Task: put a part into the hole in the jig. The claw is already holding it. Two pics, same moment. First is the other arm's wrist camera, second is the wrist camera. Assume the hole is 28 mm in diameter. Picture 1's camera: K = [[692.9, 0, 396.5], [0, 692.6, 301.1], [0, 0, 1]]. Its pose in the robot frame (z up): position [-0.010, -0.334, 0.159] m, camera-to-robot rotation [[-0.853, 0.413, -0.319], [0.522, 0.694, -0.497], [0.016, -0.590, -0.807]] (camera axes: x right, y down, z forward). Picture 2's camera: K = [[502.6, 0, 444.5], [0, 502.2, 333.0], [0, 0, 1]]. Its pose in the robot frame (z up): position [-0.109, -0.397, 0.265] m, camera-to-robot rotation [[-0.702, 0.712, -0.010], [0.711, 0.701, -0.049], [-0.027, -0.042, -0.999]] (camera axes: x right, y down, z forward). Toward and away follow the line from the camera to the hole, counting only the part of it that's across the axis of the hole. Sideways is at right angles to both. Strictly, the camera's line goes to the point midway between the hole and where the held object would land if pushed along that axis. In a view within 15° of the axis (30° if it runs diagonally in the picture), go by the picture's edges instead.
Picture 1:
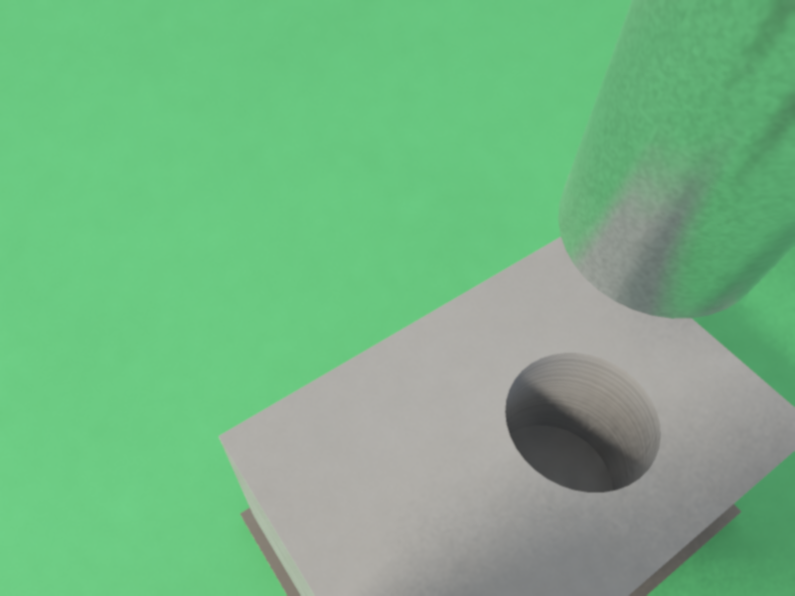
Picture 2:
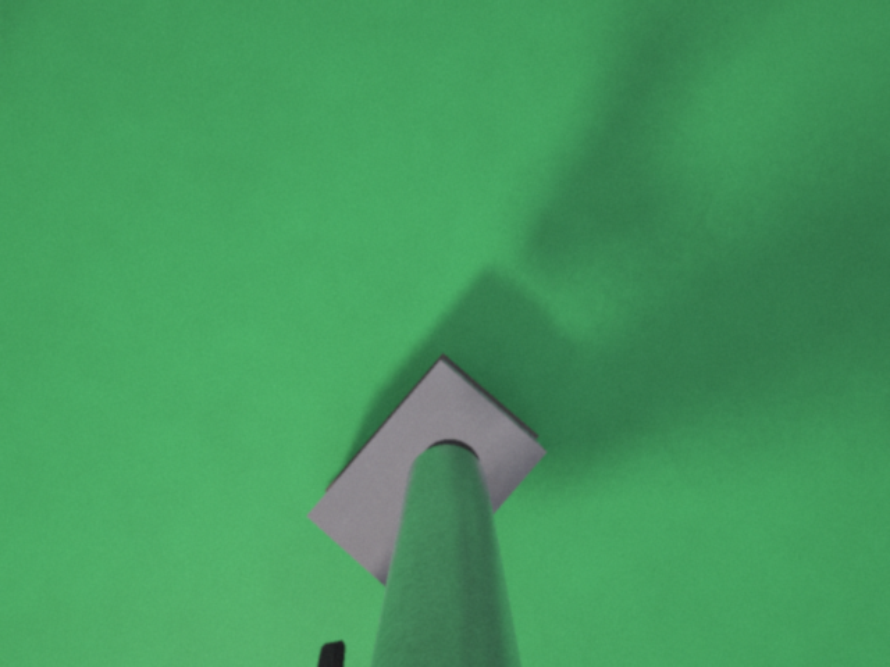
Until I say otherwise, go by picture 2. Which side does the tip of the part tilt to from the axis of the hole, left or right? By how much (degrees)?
1 degree left

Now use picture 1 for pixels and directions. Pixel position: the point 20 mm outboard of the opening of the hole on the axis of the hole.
(611, 360)

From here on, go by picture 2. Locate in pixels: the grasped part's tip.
(446, 483)

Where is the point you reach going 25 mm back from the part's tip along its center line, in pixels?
(446, 519)

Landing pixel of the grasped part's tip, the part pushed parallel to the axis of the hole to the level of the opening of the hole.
(449, 456)

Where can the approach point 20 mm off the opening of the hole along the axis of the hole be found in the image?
(448, 483)

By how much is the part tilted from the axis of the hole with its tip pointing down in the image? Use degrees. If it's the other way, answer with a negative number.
-10

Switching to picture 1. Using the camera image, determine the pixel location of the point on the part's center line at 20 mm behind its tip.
(724, 125)

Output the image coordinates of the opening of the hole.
(582, 418)

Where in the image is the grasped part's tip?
(661, 225)

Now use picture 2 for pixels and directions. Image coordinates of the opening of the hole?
(449, 471)

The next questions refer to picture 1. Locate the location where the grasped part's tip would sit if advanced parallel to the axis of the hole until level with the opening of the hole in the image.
(583, 388)

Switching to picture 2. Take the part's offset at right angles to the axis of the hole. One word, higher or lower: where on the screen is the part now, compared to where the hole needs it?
higher

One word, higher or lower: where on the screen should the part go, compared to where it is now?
lower
